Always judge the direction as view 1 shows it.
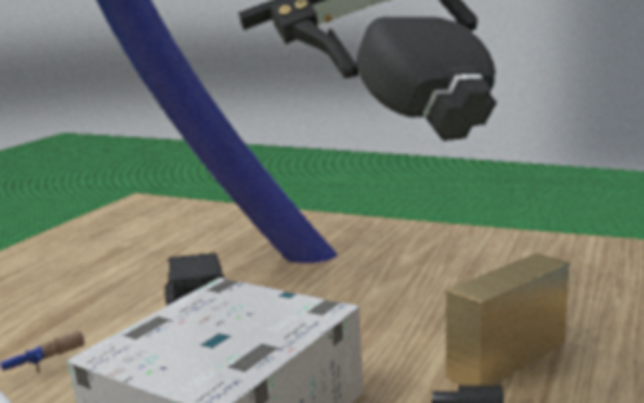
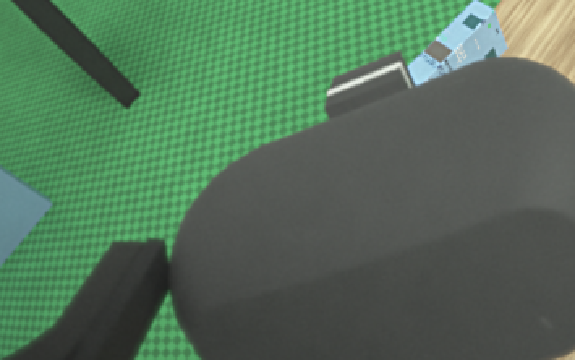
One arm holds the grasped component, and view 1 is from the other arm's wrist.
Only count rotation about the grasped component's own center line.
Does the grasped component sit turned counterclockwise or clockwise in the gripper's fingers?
Clockwise

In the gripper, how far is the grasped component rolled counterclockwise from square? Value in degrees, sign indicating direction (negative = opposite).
-23
